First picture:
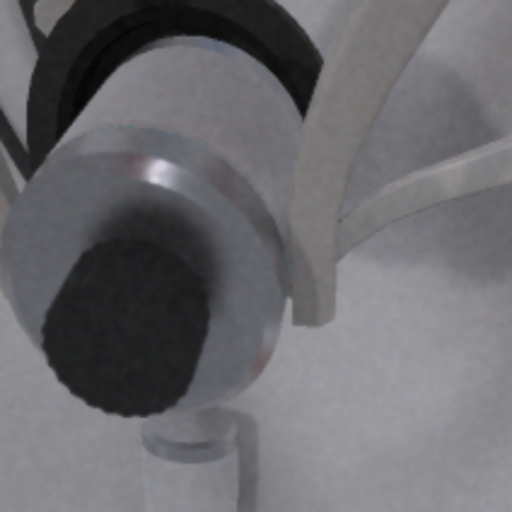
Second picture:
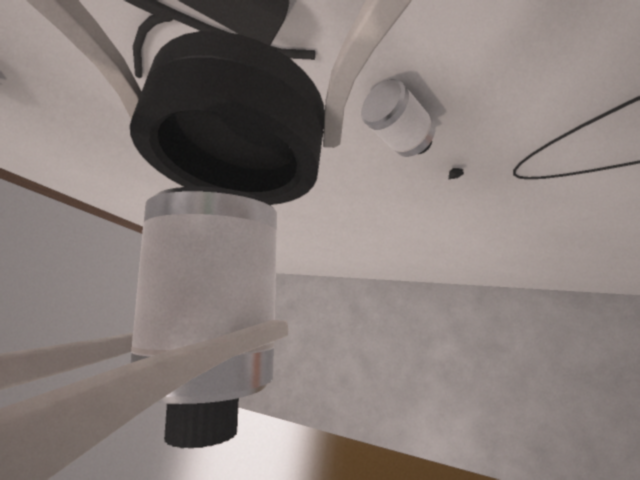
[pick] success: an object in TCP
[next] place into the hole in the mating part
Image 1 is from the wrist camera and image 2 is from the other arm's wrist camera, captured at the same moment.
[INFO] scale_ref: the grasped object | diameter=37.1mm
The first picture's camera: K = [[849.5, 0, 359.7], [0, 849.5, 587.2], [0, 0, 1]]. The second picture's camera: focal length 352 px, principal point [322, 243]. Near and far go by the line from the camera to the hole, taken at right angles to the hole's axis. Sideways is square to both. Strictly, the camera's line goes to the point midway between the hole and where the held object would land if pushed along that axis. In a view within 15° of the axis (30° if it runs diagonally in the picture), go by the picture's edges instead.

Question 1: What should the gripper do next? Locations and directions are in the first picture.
Tilt the object's back end 4° right and 12° up in the image, pivoting on its leading end. Move the object 6.4 mm left and 3.7 mm down in the image. Then slide it straight in.
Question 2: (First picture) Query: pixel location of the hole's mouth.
[187, 160]
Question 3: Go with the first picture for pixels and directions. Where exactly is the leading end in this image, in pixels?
[206, 156]
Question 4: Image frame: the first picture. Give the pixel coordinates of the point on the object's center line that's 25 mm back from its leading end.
[178, 218]
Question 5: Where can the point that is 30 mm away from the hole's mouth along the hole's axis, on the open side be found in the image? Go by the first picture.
[161, 190]
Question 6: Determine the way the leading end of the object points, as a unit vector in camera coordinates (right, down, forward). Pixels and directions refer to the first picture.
[0.04, -0.73, 0.68]
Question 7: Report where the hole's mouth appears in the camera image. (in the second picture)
[228, 163]
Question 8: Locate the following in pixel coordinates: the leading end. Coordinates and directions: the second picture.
[214, 205]
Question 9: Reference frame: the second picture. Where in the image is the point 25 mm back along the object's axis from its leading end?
[210, 289]
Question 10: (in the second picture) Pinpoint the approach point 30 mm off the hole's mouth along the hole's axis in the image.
[209, 245]
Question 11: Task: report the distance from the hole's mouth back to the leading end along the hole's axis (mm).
19.7
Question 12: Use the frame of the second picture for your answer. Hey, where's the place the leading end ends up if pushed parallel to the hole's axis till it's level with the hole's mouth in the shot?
[228, 150]
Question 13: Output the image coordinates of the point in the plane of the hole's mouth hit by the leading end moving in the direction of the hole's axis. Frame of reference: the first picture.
[219, 139]
